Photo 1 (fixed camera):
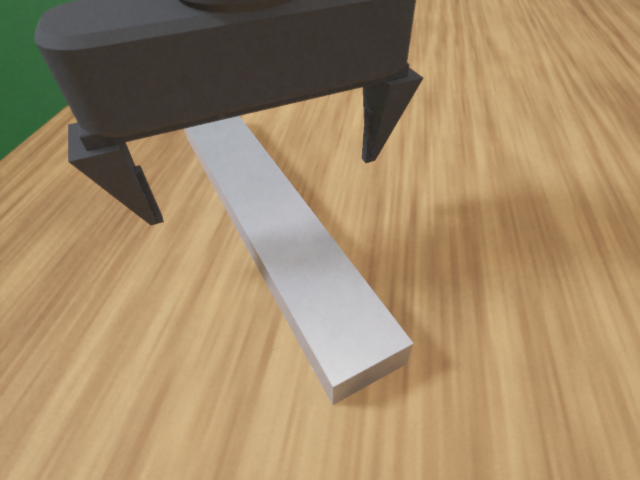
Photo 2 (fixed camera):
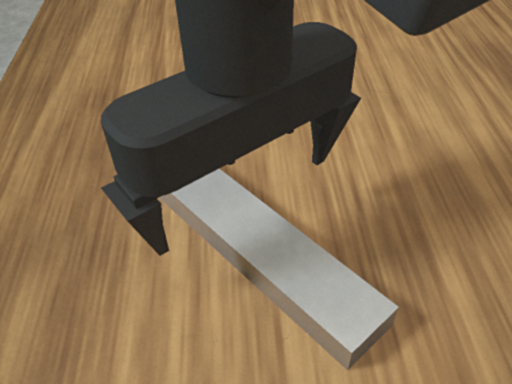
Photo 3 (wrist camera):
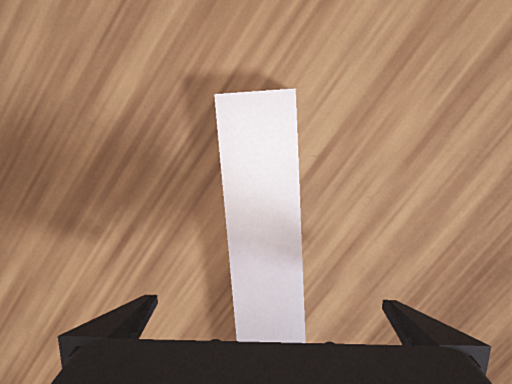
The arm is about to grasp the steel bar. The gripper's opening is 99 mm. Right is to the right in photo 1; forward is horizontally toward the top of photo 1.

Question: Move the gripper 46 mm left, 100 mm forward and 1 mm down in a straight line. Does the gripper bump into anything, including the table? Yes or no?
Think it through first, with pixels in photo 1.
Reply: Path of the gripper's tip: (270, 188) to (212, 90)
Height above the table: 36 mm to 35 mm
Nothing is in the way.
Answer: No
